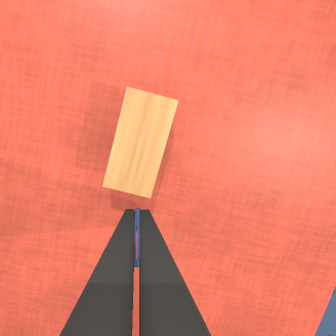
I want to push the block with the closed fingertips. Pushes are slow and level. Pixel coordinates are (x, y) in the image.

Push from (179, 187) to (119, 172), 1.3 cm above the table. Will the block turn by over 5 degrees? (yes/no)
yes
